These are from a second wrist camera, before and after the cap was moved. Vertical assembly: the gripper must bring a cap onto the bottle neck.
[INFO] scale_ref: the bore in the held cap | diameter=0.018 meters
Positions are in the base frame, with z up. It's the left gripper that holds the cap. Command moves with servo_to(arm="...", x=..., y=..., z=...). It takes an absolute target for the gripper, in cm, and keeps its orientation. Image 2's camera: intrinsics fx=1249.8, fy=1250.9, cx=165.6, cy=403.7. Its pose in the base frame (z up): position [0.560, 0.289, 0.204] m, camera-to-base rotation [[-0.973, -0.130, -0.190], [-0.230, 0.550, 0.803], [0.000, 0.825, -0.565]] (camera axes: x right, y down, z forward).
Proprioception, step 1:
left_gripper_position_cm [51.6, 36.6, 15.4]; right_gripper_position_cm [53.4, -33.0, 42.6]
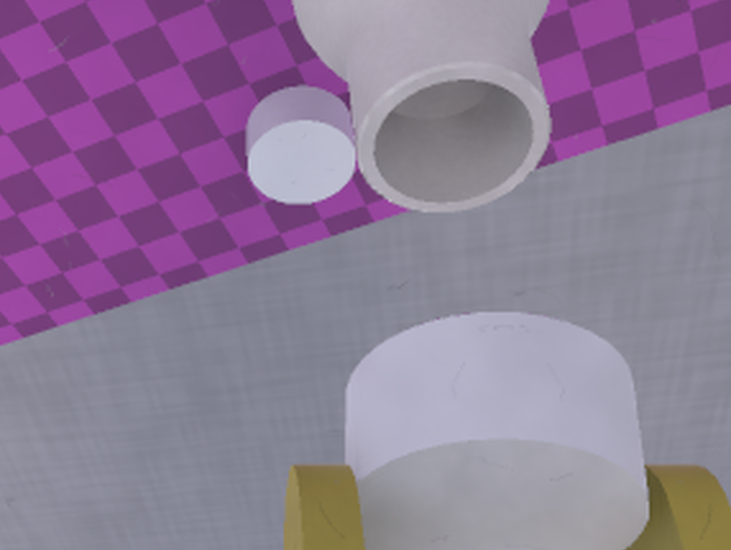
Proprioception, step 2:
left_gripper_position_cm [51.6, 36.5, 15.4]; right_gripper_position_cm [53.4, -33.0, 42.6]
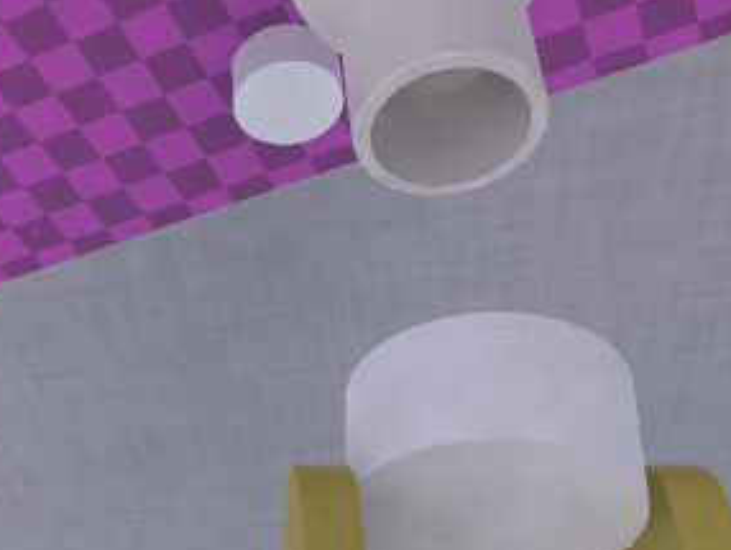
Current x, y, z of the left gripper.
[51.6, 36.5, 15.4]
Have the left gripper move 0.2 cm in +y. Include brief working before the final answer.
Now at [51.6, 36.5, 15.4]
Move by [0.0, 0.2, 0.0]
x: 51.6 + 0.0 = 51.6
y: 36.5 + 0.2 = 36.7
z: 15.4 + 0.0 = 15.4
So: servo_to(arm="left", x=51.6, y=36.7, z=15.4)
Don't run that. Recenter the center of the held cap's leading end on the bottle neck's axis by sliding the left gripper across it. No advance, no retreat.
servo_to(arm="left", x=51.7, y=36.1, z=15.4)
